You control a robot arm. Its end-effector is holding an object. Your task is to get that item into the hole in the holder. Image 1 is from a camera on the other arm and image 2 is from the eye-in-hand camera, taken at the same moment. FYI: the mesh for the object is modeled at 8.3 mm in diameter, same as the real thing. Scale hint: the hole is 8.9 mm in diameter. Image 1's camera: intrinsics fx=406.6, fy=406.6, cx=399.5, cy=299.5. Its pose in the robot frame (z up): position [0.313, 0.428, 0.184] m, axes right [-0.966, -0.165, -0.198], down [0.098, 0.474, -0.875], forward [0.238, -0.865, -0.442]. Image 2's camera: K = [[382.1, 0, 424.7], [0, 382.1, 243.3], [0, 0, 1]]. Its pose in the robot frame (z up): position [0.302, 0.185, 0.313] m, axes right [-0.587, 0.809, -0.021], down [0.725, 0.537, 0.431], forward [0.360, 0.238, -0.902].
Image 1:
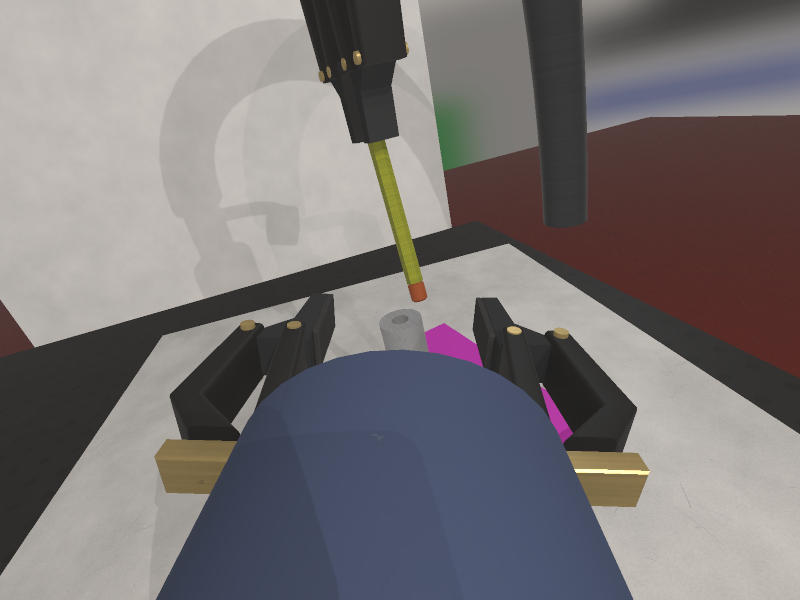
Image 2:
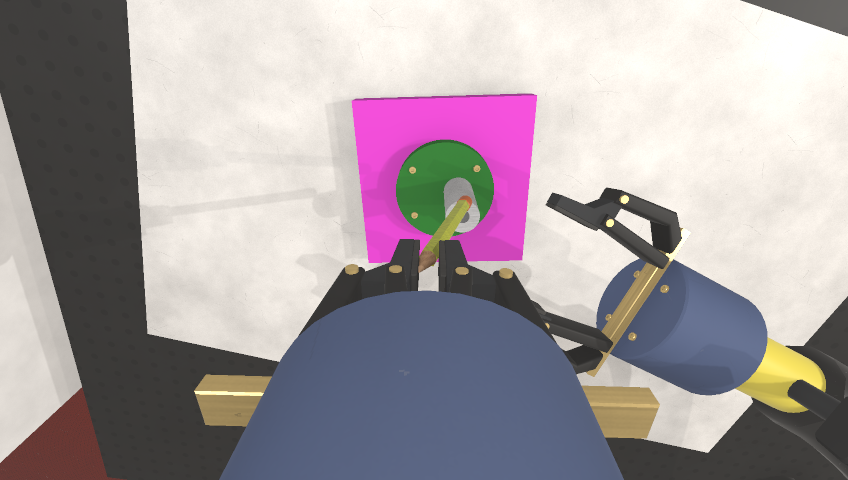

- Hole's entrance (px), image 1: (400, 319)
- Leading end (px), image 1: (420, 300)
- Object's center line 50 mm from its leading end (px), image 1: (393, 203)
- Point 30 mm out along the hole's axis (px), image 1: (387, 265)
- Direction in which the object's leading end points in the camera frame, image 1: [0.27, 0.94, 0.19]
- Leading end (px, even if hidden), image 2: (465, 201)
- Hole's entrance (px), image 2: (462, 216)
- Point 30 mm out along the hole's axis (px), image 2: (466, 236)
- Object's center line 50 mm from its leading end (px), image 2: (446, 229)
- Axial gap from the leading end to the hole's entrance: 0.0064 m
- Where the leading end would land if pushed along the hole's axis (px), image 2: (465, 198)
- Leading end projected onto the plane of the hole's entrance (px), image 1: (422, 311)
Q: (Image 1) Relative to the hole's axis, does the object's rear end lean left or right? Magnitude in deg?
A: Left, 4°
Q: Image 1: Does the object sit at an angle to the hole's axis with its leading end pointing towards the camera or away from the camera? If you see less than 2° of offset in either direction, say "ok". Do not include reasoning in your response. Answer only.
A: Towards
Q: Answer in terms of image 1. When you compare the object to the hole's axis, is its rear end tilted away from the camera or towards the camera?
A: Away
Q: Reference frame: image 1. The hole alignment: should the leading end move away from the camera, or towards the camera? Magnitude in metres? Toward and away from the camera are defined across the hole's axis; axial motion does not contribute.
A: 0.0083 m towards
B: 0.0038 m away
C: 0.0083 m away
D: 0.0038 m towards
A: D
